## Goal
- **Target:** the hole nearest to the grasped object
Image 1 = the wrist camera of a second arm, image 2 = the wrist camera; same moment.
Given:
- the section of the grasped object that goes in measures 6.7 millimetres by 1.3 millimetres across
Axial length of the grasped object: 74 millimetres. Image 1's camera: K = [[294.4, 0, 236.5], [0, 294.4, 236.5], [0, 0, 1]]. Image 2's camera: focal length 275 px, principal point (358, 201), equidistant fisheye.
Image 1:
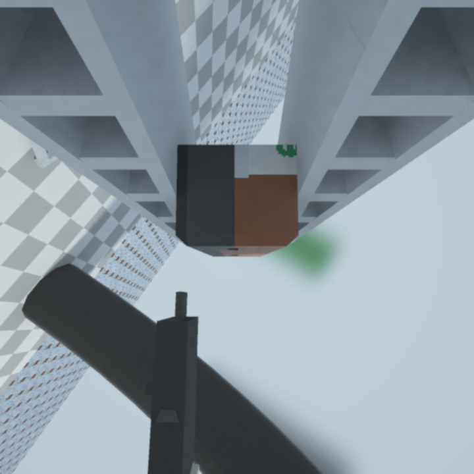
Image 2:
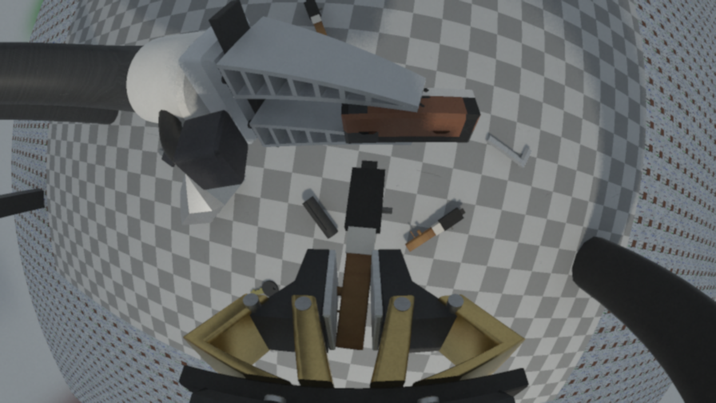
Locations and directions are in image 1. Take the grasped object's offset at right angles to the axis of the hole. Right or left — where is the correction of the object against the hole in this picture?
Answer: Right
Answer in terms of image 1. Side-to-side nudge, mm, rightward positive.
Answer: 9.4 mm
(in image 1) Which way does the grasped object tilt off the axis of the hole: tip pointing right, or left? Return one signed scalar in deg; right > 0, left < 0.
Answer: 1
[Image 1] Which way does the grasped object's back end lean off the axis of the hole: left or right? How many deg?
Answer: 1° left
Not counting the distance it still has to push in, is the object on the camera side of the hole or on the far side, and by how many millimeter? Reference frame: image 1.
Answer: On the far side, 1.5 mm.
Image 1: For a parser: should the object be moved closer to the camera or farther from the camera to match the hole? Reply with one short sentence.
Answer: It should be moved closer to the camera.
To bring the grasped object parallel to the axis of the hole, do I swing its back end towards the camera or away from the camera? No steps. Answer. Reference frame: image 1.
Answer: Away
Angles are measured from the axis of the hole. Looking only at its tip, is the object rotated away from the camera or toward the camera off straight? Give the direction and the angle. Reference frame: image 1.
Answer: Away from the camera, 6°
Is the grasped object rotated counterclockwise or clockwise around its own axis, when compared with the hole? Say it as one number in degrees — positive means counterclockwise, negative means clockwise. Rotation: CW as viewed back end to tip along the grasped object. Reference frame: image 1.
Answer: 0
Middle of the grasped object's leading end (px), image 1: (181, 291)
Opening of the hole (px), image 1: (232, 249)
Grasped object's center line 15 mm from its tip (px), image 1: (177, 379)
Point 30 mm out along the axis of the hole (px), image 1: (232, 419)
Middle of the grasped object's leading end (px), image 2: (369, 161)
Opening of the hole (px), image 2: (367, 132)
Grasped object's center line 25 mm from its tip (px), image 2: (363, 217)
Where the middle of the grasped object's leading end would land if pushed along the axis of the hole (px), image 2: (369, 146)
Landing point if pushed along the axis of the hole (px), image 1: (182, 249)
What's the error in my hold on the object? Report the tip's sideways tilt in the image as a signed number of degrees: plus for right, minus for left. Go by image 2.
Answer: 6°
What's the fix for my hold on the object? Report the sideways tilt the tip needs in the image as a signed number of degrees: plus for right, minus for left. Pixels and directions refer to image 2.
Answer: -6°
